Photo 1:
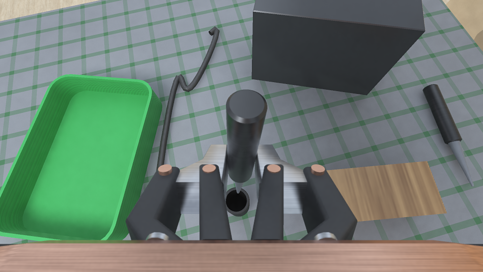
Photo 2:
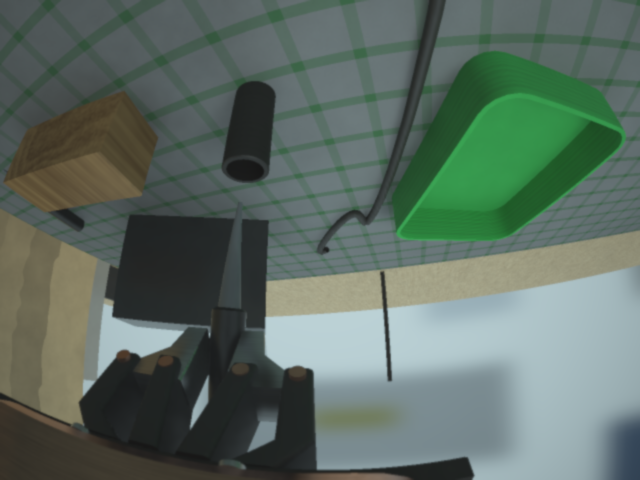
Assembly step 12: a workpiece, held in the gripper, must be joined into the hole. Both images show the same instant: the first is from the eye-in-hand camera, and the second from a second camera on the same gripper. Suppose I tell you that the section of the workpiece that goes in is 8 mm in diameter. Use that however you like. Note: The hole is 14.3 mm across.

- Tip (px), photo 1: (238, 192)
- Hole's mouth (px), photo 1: (236, 200)
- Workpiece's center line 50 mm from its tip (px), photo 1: (241, 162)
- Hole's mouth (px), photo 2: (245, 170)
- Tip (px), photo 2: (240, 202)
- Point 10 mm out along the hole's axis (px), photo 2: (242, 193)
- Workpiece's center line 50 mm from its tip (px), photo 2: (227, 343)
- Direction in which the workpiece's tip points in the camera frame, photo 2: [0.04, -0.96, 0.27]
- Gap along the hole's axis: 11.1 mm
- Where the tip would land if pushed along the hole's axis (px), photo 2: (243, 177)
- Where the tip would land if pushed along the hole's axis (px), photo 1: (238, 194)
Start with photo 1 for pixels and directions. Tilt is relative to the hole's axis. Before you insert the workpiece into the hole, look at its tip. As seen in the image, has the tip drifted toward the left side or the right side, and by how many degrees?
The left side, 4 degrees
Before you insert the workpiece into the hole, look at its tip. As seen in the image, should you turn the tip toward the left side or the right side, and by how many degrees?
The right side, 4 degrees
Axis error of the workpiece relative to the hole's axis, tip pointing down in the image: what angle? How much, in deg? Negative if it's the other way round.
8
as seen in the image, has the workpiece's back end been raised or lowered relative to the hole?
it's been raised.
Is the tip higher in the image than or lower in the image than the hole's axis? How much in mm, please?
Higher, 4.1 mm
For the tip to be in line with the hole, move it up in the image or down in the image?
Down
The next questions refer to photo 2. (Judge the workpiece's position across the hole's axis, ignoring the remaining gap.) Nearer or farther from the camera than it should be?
farther
